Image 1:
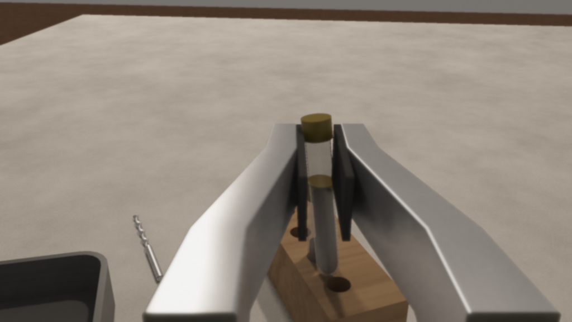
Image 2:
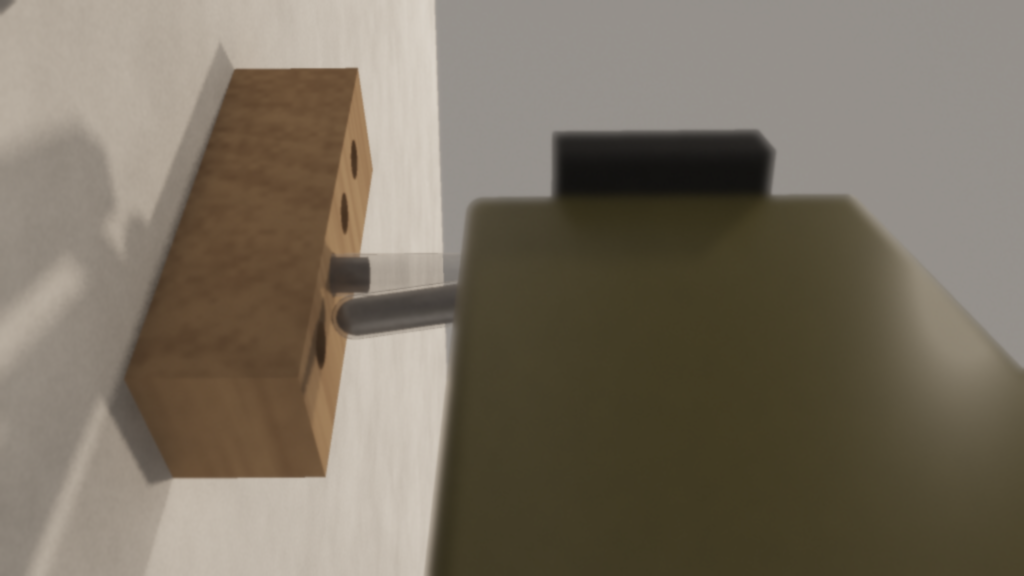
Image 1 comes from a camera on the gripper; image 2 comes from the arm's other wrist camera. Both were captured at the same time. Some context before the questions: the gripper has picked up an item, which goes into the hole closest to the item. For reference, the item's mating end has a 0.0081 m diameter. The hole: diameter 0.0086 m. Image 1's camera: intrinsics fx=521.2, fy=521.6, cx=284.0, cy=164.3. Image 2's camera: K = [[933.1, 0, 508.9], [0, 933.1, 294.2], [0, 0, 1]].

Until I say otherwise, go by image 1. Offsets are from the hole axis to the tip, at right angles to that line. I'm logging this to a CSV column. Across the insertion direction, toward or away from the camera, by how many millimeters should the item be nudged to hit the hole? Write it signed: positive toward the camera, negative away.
3.0
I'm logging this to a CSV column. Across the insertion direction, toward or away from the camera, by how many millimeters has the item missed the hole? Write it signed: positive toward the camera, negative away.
-3.0
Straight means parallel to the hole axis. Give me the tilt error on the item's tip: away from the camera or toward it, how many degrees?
Toward the camera, 4°
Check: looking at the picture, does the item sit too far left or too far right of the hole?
Too far left
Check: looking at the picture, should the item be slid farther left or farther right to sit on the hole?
Farther right
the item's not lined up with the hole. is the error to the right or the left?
to the left
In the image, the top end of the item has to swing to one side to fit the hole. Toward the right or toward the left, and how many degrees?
Toward the right, 6°
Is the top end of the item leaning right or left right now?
Left
